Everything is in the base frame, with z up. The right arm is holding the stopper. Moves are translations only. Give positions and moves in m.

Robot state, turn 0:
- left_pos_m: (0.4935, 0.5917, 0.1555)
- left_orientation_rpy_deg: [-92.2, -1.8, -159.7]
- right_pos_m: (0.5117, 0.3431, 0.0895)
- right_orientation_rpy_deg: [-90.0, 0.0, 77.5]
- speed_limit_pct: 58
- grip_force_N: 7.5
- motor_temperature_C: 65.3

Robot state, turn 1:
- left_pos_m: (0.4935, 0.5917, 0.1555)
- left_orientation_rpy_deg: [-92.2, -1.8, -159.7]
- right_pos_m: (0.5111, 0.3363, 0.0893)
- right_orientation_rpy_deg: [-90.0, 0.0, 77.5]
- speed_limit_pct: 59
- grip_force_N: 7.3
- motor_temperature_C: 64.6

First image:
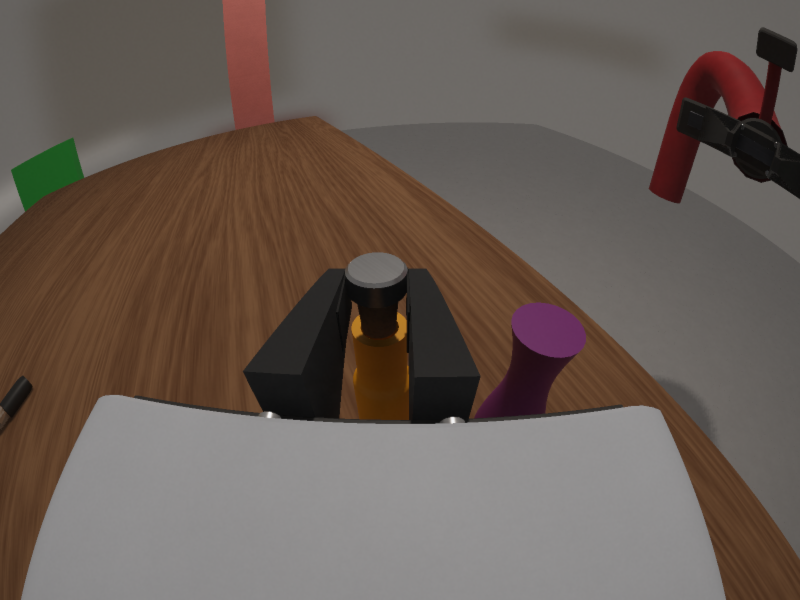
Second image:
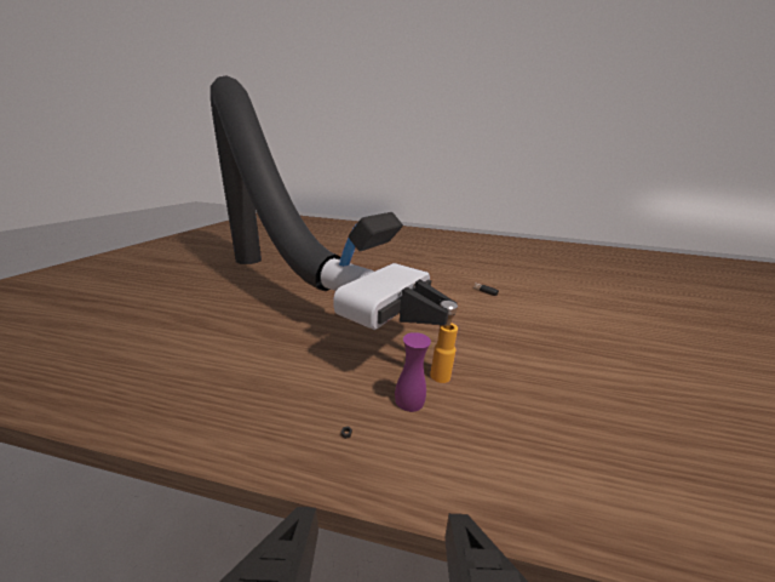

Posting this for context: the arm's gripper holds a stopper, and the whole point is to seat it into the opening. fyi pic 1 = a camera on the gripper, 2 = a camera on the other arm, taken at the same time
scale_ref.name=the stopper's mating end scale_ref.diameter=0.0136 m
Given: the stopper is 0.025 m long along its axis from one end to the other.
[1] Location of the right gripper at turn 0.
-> (0.5117, 0.3431, 0.0895)
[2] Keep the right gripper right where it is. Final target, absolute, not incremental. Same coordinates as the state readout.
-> (0.5111, 0.3363, 0.0893)
